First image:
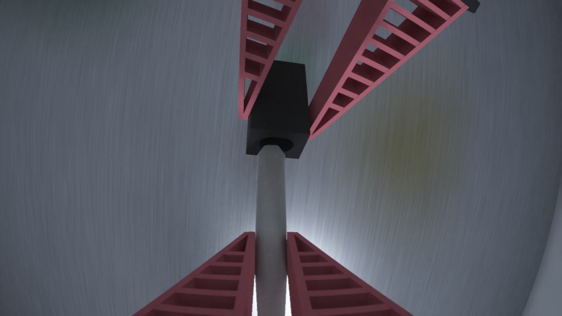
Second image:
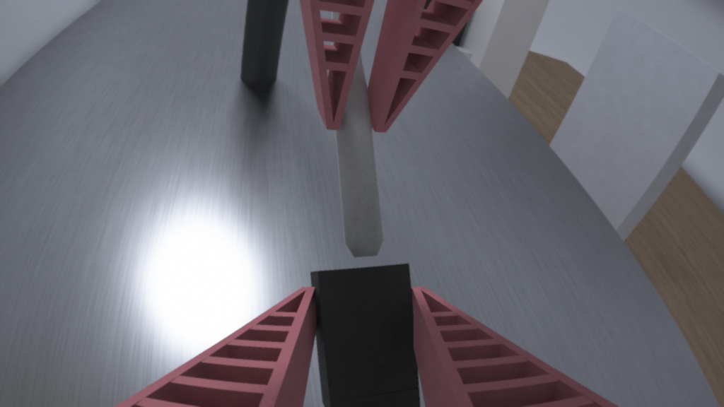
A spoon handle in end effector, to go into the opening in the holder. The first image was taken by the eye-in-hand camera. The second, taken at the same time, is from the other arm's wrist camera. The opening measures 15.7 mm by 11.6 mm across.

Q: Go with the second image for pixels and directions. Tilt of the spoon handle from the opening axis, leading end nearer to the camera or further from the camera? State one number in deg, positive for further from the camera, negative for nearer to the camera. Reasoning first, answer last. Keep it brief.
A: Leading end at (365, 256)
30 mm back along its center line: (356, 158)
If it were straight, that would be at (357, 158)
The difference has a component of 0.2 px further from the camera
At about 0.92 px/mm, that's 0.2 / 0.92 = 0.2 mm
Its tail end leans asin(0.2 / 30) = 0° that way
=> 0
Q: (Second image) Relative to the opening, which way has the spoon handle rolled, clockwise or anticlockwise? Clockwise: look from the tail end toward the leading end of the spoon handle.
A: anticlockwise
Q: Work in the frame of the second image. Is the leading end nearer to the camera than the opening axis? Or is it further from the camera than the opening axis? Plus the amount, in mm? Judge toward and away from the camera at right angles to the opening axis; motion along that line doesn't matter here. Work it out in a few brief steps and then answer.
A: The second image: leading end at (365, 256), opening at (356, 268)
The first image: leading end at (271, 147), opening at (276, 144)
Let g be the gap along the axis, d the offset away from the second image's camera, and s the offset to the right in the second image
s ≈ 3.1 mm
In the second image it looks 3.2 mm out along the axis: 1.0 g - 0.01 d = 3.2
In the first image it looks 1.3 mm out along the axis: 0.85 g + 0.49 d - 0.21 s = 1.3
Solving: g = 3.2 mm, d = -1.5 mm
=> 1.5 mm nearer
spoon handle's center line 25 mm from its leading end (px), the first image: (271, 202)
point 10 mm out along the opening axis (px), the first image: (276, 164)
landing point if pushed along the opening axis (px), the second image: (366, 267)
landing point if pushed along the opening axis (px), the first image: (271, 141)
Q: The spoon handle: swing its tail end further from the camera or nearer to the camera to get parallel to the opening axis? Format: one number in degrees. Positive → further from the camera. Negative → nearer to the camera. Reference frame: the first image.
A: 0
